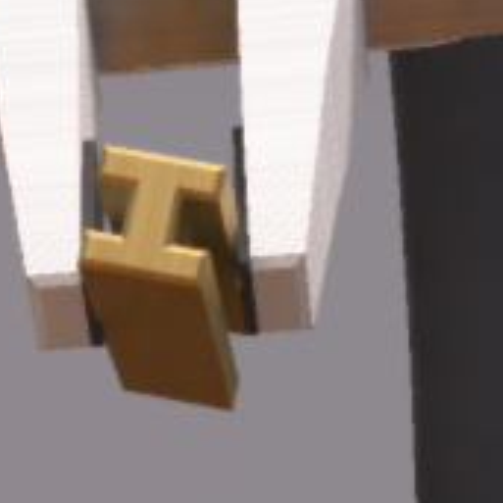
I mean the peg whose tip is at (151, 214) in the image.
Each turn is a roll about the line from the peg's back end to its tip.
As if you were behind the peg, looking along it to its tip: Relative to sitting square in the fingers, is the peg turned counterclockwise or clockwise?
Counterclockwise
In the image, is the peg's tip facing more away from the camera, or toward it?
Toward
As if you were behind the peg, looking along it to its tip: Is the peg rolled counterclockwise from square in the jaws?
Yes
